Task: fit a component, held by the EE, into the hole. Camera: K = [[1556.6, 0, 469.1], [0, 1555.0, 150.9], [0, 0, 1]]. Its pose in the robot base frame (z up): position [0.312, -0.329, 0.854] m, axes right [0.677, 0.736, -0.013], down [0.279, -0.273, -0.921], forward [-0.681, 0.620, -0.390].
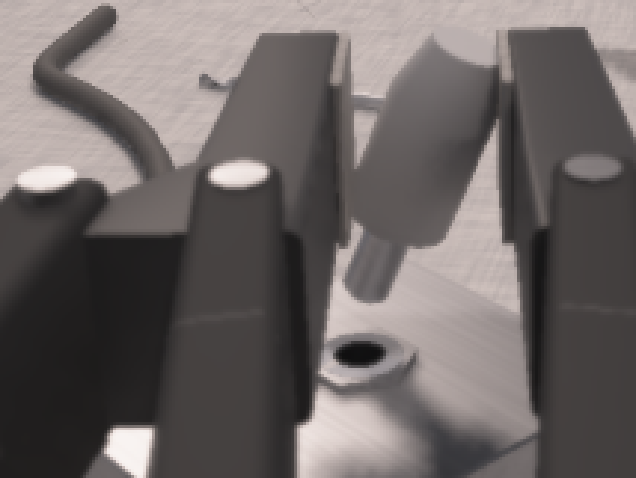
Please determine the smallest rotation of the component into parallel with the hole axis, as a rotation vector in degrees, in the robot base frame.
[12, -20, 0]
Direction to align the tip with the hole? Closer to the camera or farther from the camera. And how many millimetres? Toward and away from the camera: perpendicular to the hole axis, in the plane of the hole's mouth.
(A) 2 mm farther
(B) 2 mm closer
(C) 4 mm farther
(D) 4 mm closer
D
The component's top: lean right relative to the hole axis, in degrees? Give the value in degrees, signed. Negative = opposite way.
21
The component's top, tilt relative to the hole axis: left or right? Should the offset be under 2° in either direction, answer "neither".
Right
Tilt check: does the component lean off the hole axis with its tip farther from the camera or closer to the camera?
Farther
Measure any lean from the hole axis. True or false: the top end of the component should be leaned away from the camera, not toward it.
True
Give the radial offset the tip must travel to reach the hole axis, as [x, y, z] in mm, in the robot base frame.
[3.1, -3.3, 0.0]
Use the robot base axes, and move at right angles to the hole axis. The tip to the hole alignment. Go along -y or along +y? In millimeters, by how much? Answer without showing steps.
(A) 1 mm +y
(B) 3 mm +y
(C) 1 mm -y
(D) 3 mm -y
D
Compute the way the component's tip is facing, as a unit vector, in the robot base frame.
[-0.33, -0.20, -0.92]
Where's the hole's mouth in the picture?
(360, 354)
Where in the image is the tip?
(363, 292)
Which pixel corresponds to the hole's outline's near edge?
(360, 368)
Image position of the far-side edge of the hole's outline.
(359, 341)
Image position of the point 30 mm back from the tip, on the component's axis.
(458, 68)
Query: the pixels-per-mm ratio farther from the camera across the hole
4.6
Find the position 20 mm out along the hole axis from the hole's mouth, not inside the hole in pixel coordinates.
(352, 190)
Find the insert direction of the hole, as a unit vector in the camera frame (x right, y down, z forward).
[0.01, 0.92, 0.39]
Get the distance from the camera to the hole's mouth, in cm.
17.4 cm
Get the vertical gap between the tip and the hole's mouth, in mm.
5 mm
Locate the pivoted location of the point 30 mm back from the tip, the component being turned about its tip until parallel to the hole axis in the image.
(351, 38)
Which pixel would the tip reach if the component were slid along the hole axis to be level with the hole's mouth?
(365, 334)
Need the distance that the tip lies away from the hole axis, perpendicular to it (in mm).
5 mm
